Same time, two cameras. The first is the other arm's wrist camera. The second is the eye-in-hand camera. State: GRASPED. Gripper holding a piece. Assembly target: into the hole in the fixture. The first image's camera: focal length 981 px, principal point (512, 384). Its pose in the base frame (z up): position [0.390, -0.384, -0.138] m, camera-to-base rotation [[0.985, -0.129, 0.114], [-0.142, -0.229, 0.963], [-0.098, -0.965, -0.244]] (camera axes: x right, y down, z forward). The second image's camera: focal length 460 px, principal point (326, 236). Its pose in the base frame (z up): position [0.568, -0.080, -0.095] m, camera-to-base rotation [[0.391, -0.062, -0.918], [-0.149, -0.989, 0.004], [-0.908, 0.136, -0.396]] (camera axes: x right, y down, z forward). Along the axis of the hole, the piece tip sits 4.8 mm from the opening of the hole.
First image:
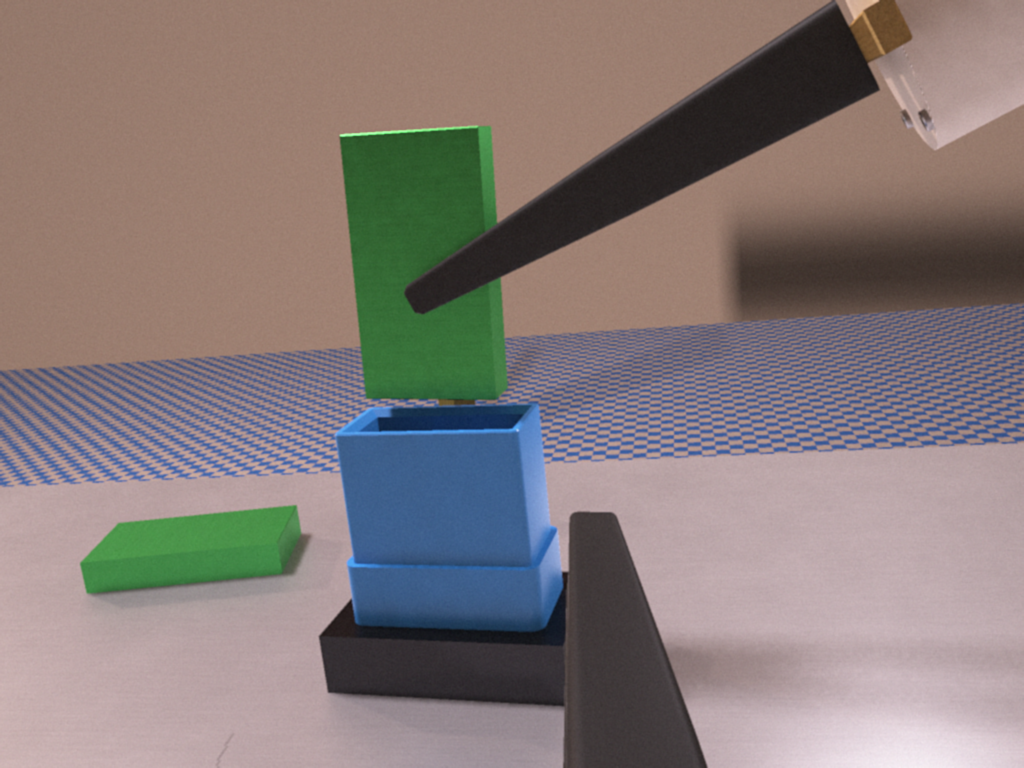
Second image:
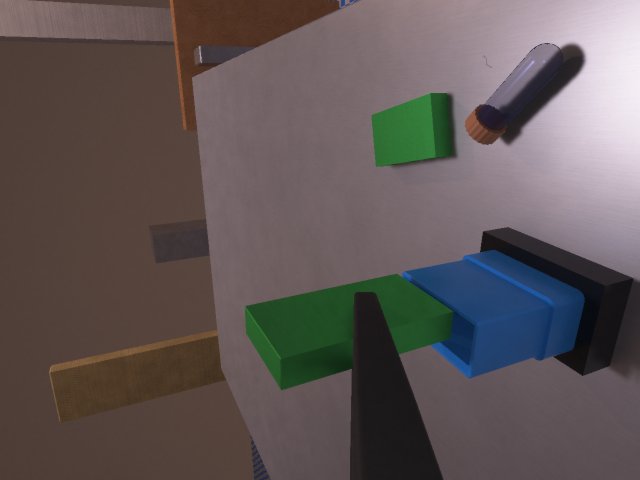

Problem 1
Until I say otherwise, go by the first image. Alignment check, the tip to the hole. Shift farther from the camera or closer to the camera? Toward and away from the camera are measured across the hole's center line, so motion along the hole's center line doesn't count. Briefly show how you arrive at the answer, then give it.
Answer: The first image: tip at (437, 393), hole at (438, 418)
The second image: tip at (422, 303), hole at (433, 320)
Let g be the gap along the axis, d the offset away from the first image's camera, and s the offset to the right in the first image
s ≈ 0.5 mm
In the first image it looks 6.9 mm out along the axis: 0.96 g + 0.27 d = 6.9
In the second image it looks -8.0 mm across the axis (down is positive): -0.96 d + 0.28 s = -8.0
Solving: g = 4.8 mm, d = 8.5 mm
=> Closer
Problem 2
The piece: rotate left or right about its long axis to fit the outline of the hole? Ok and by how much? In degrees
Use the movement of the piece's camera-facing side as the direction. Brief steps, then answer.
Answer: Across its tip, its midline runs from (374, 393) to (502, 394)
Matched to the hole, that would run from (374, 393) to (502, 394)
So it's rolled about 0°
=> 0°
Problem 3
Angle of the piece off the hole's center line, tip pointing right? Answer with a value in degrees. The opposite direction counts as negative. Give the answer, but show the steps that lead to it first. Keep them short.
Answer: Tip at (437, 393)
50 mm back along its center line: (422, 215)
If it were straight, that would be at (415, 216)
The difference has a component of 6.9 px right
At about 3.7 px/mm, that's 6.9 / 3.7 = 1.9 mm
Its rear end leans asin(1.9 / 50) = 2° that way, so its tip points left
=> -2
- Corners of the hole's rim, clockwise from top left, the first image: (350, 430), (376, 410), (523, 406), (507, 427)
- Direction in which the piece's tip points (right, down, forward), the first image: [0.06, 0.97, 0.25]
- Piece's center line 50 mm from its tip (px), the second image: (317, 330)
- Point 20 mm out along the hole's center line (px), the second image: (394, 330)
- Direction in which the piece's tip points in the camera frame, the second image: [0.89, -0.14, 0.43]
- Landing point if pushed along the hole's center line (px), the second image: (431, 301)
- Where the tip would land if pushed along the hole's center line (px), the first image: (439, 410)
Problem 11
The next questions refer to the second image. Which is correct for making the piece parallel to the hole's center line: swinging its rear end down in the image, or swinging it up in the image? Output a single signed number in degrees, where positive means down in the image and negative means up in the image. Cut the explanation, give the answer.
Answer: -1
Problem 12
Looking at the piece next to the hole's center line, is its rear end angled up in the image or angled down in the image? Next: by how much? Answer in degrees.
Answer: Down, 1°
